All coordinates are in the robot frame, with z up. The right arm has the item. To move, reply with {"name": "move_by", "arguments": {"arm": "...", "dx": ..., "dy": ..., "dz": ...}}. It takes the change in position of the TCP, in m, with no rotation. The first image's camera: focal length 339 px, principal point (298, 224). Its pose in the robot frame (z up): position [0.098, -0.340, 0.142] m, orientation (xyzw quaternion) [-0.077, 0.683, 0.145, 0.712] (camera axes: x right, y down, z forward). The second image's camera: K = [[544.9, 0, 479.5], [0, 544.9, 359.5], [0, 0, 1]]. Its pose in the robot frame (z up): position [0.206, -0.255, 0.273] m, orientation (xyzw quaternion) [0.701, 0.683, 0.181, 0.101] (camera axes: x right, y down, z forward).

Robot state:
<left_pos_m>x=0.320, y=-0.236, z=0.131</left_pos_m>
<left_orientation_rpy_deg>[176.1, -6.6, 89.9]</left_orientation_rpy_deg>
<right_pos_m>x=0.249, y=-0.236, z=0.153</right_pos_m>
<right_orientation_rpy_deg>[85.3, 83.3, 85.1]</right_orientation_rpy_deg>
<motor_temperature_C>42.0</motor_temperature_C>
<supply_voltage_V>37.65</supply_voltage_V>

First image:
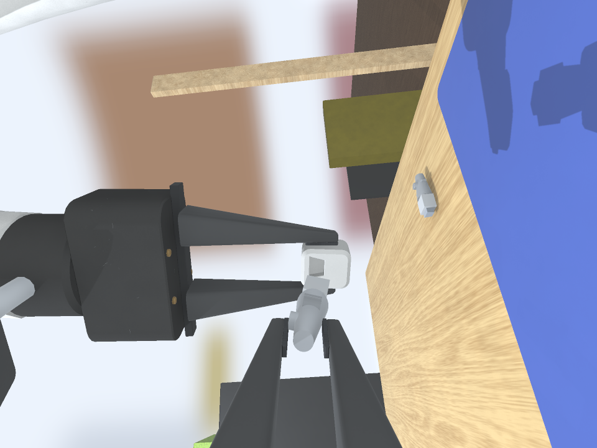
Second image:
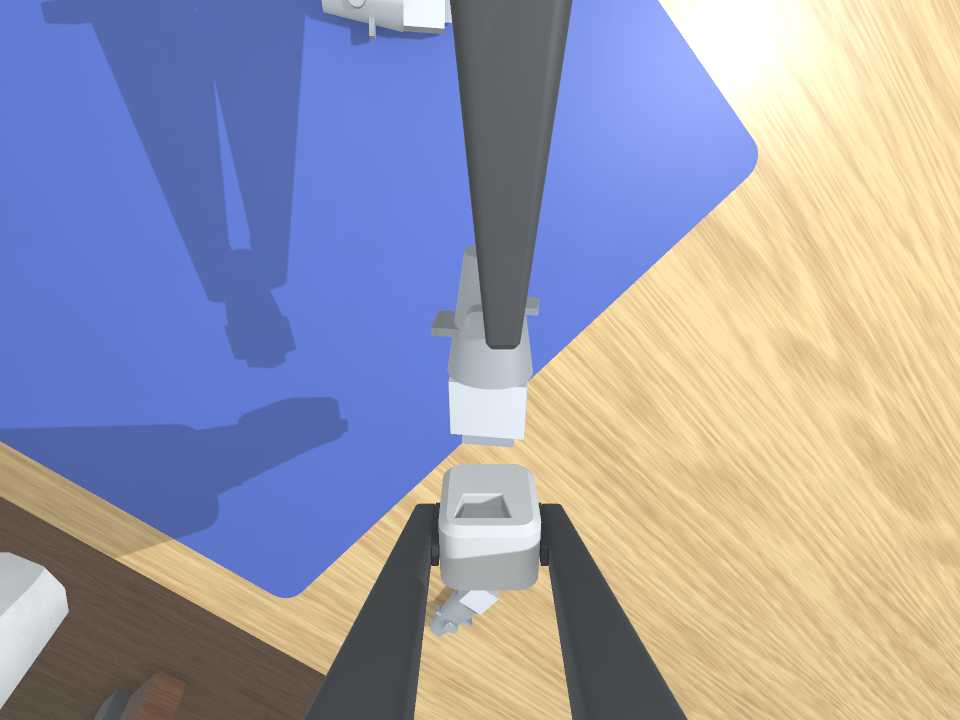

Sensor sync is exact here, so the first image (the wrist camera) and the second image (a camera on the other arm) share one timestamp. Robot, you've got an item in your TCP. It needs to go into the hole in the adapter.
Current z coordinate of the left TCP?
0.131
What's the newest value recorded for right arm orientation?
[85.3, 83.3, 85.1]
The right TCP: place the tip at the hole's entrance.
{"name": "move_by", "arguments": {"arm": "right", "dx": 0.023, "dy": -0.002, "dz": -0.001}}
